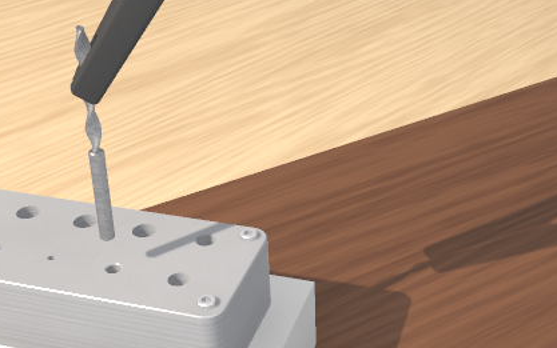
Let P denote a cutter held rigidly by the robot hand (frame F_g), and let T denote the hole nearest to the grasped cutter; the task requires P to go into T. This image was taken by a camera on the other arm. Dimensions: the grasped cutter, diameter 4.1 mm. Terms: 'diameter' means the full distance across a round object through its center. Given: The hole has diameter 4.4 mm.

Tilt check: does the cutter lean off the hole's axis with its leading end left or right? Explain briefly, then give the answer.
Leading end at [107, 237]
50 mm back along its center line: [84, 64]
If it were straight, that would be at [75, 69]
The difference has a component of 9.5 px right
At about 4.19 px/mm, that's 9.5 / 4.19 = 2.3 mm
Its back end leans asin(2.3 / 50) = 3° that way, so its leading end points left
Final answer: Left
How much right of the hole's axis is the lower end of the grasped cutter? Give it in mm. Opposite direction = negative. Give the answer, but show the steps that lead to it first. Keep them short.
Leading end at [107, 237], hole at [113, 268]
Gap along the axis ≈ 10.6 mm
Pushed straight in, it lands at [113, 268]
Its miss has a component of 0.3 px left
Scale that way ≈ 3.62 px/mm
Offset = 0.3 / 3.62 = 0.1 mm
Final answer: -0.1
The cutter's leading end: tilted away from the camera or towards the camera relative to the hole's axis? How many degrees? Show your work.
Leading end at [107, 237]
50 mm back along its center line: [84, 64]
If it were straight, that would be at [75, 69]
The difference has a component of 3.4 px away from the camera
At about 1.57 px/mm, that's 3.4 / 1.57 = 2.2 mm
Its back end leans asin(2.2 / 50) = 3° that way, so its leading end points towards the camera
Final answer: Towards, 3°
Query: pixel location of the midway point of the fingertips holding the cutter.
[85, 89]
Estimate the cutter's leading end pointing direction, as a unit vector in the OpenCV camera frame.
[-0.01, 0.85, 0.52]
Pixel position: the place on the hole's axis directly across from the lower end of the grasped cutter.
[107, 237]
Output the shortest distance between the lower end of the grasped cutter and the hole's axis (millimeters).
0.1 mm
